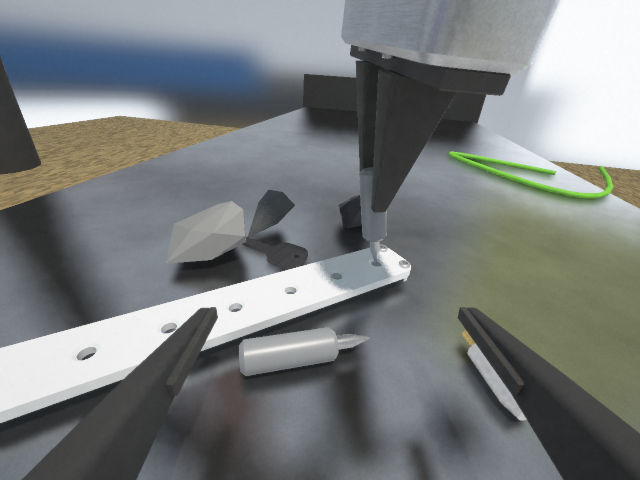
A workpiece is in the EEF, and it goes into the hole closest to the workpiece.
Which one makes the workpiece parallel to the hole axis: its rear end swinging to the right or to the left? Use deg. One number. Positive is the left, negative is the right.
-11
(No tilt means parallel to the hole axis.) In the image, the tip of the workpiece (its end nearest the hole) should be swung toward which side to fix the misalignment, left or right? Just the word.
left
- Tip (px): [375, 262]
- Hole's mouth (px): [376, 262]
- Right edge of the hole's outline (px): [381, 263]
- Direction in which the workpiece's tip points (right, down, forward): [0.11, 0.91, 0.40]
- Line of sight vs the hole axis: 57 deg
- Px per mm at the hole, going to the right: 1.6
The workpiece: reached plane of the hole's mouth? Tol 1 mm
Yes
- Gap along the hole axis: 0.2 mm
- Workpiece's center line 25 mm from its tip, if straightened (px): [382, 226]
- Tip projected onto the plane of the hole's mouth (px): [375, 262]
